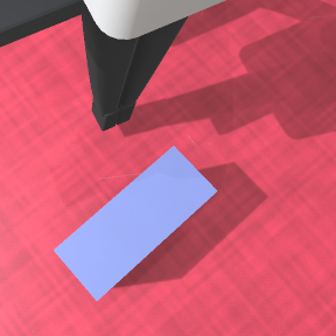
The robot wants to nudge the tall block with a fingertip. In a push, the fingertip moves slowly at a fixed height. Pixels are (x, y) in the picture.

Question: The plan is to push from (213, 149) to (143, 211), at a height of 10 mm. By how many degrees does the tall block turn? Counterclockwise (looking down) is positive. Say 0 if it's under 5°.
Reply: 0
